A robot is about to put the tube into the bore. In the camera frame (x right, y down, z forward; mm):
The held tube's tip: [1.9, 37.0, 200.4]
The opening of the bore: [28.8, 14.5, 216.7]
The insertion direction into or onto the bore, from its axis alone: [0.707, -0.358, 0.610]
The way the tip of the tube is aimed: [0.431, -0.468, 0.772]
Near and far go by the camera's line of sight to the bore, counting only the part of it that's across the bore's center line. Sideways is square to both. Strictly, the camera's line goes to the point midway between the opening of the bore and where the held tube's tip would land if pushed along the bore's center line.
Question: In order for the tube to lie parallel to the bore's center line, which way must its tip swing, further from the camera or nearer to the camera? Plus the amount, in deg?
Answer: Nearer, 12°
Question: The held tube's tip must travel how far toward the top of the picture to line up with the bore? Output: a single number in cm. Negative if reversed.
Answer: 0.6
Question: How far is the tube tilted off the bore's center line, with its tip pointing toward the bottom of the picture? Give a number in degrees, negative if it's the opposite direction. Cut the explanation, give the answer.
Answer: -15
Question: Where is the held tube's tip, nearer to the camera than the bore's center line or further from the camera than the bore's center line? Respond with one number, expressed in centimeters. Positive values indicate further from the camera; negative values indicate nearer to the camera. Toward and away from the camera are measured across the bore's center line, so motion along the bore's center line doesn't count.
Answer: 0.9
